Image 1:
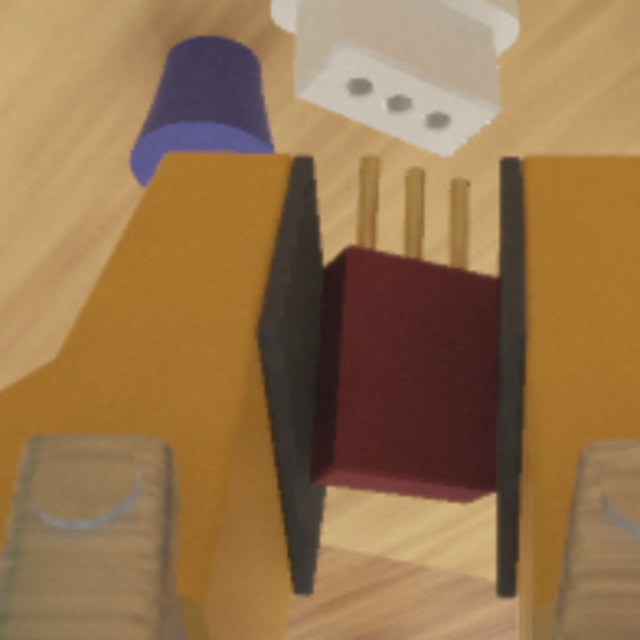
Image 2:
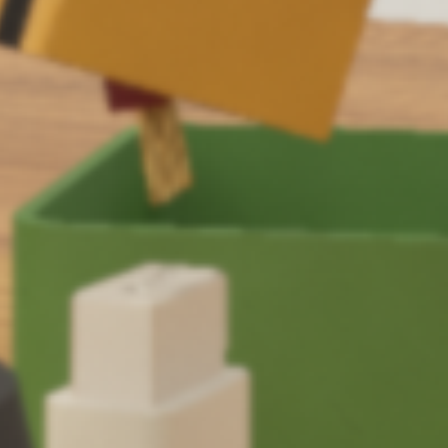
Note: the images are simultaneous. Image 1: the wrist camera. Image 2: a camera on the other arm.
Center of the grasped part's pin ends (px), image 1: (415, 171)
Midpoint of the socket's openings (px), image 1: (398, 105)
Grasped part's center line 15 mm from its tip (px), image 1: (408, 375)
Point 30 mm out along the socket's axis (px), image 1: (408, 484)
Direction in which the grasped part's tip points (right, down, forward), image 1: [0.01, -0.90, 0.44]
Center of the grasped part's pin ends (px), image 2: (171, 193)
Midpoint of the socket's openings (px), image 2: (150, 281)
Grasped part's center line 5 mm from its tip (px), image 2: (161, 132)
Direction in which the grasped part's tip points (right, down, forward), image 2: [0.16, 0.98, 0.15]
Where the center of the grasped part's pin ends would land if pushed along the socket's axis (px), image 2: (171, 283)
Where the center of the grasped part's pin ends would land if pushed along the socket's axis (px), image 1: (413, 92)

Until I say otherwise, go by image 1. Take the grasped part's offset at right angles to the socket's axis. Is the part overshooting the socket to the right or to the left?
right

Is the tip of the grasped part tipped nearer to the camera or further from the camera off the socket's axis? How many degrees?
9° nearer

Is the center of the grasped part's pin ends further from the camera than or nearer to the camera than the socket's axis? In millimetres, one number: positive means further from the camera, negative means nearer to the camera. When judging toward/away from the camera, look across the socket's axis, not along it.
-1

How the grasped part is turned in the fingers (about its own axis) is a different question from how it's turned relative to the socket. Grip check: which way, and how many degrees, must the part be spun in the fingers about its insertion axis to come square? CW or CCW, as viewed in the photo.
CCW 29°

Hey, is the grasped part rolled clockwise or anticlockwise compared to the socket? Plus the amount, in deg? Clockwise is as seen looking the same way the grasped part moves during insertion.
9° anticlockwise

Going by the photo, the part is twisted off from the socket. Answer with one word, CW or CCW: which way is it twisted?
CCW

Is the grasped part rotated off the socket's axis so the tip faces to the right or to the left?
Right

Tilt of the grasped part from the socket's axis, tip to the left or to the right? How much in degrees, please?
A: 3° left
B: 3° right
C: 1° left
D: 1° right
B

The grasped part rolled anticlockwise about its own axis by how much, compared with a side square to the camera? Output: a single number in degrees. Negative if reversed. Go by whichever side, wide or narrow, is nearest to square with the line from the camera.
-25
